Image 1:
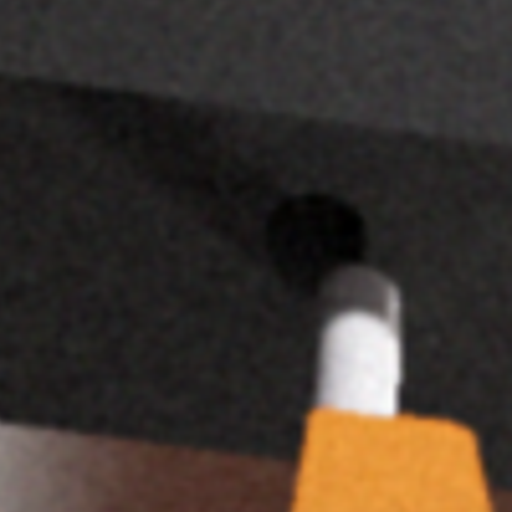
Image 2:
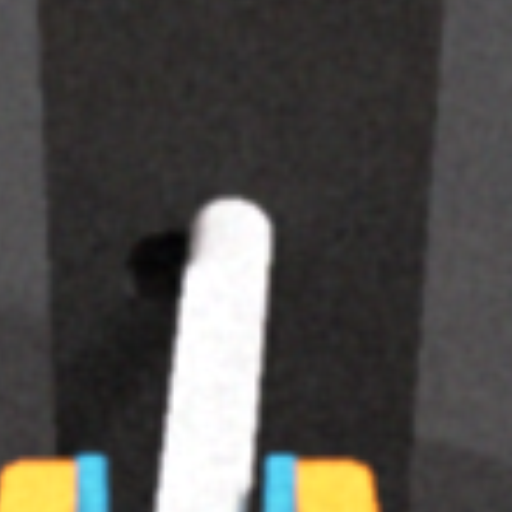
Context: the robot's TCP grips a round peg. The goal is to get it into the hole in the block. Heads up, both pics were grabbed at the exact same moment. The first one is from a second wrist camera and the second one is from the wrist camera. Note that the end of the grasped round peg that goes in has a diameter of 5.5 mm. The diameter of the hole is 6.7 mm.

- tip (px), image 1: (356, 302)
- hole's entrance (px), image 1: (313, 238)
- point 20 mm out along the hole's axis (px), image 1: (309, 423)
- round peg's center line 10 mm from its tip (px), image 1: (352, 382)
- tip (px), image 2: (230, 232)
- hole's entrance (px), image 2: (171, 271)
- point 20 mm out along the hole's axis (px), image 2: (169, 441)
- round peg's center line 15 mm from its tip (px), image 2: (217, 363)
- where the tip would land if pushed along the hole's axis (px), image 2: (230, 229)
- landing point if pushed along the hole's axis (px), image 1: (356, 299)

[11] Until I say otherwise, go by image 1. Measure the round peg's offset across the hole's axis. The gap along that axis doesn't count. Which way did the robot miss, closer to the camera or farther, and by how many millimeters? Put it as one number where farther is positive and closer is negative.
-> +4.8 mm

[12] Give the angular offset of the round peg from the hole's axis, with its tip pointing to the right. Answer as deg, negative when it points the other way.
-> 2

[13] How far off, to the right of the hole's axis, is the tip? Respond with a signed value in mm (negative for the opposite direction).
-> 2.9

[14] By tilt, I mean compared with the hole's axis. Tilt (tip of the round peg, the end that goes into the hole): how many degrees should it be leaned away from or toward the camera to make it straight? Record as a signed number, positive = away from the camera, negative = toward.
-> -4°

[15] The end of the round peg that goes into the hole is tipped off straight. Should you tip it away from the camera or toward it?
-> toward

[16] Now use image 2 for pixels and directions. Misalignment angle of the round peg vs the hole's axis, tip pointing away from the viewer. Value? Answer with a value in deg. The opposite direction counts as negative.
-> -2
